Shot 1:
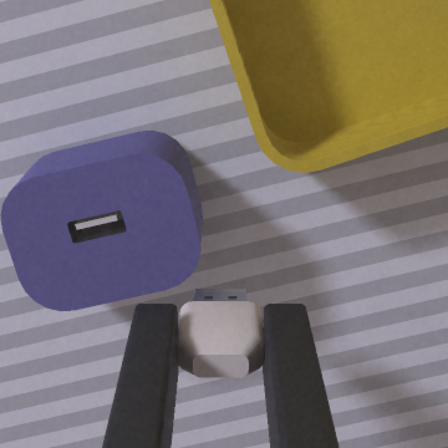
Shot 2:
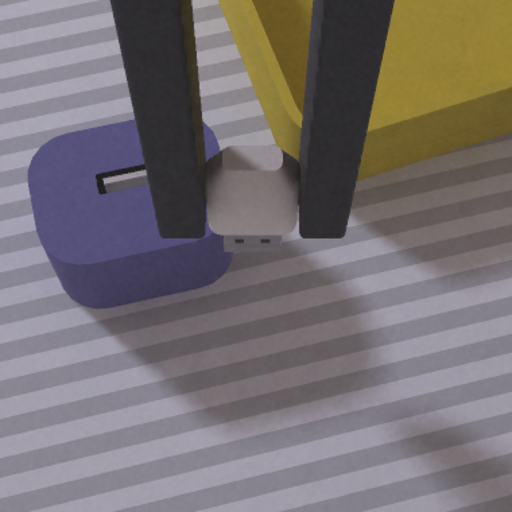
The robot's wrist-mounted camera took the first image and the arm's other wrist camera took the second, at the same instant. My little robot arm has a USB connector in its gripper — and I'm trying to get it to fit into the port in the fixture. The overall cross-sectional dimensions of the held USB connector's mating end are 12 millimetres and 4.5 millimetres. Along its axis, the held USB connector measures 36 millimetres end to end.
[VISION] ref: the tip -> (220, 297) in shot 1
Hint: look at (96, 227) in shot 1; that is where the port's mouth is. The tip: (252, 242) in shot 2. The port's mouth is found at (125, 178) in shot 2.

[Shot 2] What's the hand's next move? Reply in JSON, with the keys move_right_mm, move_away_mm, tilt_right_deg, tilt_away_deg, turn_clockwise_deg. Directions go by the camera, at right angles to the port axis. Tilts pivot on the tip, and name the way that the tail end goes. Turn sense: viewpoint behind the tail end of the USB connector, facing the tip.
{"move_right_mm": -25.1, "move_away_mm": 20.1, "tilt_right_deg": 0, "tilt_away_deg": 0, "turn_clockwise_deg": -13}
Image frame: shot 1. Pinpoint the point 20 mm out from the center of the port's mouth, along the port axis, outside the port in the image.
(84, 255)
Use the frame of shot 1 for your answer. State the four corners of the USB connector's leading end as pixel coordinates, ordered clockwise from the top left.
(194, 288), (247, 288), (246, 306), (194, 306)
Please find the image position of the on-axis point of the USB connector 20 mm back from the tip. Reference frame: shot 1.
(220, 332)
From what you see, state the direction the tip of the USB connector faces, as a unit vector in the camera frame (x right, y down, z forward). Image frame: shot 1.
[0.00, -0.35, 0.94]
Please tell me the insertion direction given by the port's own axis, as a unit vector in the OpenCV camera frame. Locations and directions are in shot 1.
[0.00, -0.35, 0.94]
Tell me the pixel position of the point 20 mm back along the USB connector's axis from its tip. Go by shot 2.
(252, 199)
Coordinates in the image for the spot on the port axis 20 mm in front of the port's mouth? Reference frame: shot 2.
(113, 131)
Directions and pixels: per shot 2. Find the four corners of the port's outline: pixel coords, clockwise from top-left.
(94, 174), (151, 162), (156, 183), (99, 195)
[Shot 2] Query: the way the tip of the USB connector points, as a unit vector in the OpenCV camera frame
[0.00, 0.34, 0.94]
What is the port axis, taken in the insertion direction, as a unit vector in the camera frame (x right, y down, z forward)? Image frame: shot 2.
[0.00, 0.34, 0.94]
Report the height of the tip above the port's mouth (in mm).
2
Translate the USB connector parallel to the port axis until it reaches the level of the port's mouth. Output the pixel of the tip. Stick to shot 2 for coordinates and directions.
(252, 246)
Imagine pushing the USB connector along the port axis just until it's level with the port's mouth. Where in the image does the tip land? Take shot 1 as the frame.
(220, 294)
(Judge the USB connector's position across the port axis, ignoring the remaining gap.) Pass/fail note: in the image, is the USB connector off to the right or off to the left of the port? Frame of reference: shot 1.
Off to the right
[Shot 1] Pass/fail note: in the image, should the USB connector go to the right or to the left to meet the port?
To the left
